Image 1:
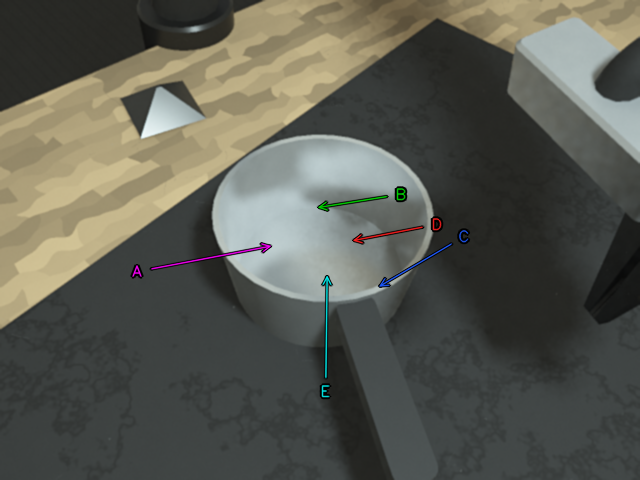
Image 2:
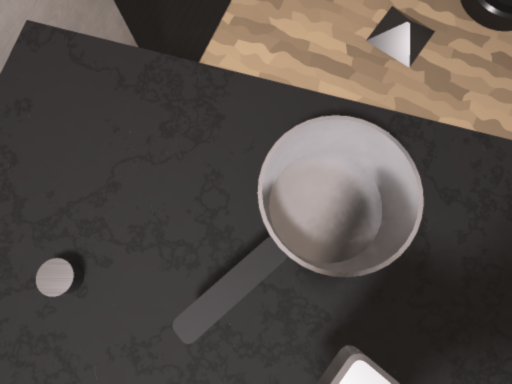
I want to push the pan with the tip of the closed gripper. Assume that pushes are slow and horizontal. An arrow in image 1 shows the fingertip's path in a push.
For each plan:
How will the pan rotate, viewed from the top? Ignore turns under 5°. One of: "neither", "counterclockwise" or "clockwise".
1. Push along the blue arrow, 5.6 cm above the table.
clockwise
